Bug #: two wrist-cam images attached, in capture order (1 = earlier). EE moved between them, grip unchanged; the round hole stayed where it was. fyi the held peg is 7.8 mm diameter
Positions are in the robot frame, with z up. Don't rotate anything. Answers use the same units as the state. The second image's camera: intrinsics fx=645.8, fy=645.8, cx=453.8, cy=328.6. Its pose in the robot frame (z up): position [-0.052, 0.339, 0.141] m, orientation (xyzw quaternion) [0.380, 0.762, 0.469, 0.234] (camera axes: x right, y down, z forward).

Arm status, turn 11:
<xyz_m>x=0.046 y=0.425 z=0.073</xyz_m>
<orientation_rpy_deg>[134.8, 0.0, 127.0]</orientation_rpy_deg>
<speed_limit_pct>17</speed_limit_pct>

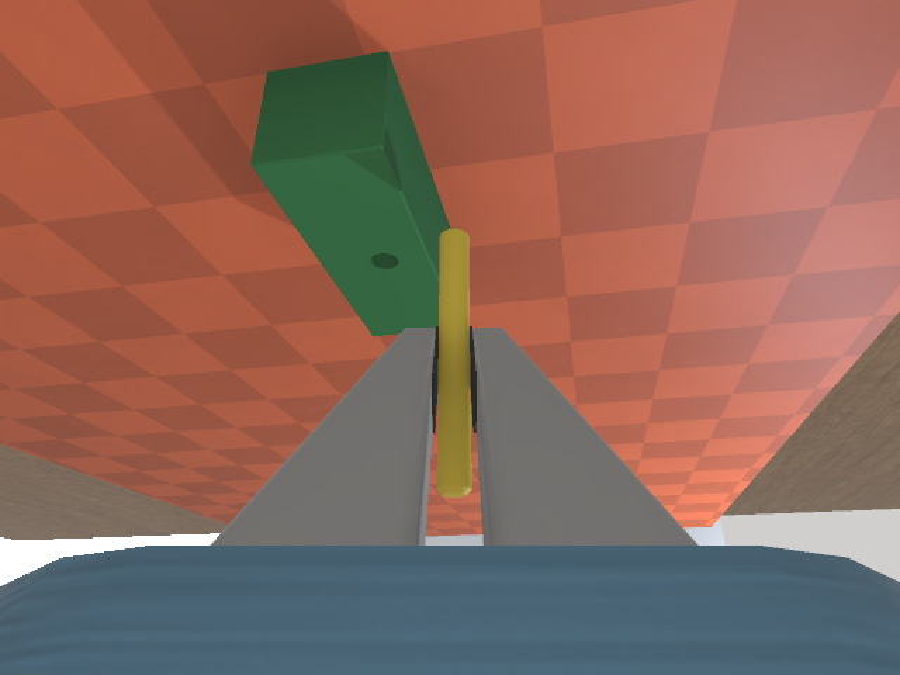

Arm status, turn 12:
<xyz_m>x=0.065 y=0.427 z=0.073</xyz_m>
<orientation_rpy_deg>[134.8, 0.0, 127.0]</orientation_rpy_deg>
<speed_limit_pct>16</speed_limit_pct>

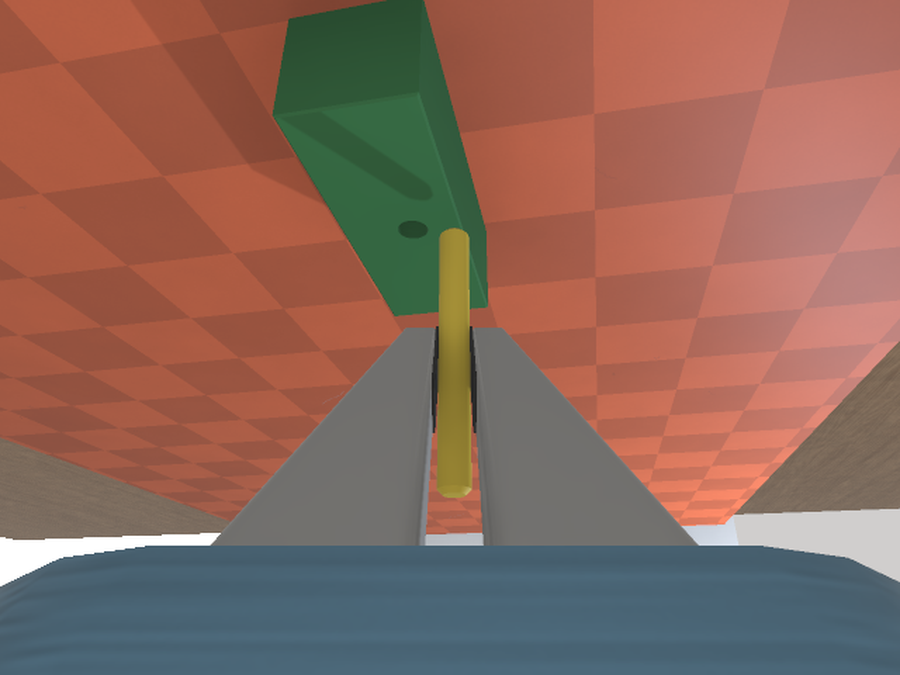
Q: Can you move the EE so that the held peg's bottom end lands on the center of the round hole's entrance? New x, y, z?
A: x=0.078 y=0.422 z=0.067
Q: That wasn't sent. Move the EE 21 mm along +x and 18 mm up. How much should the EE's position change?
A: x=0.021 y=0.000 z=0.018
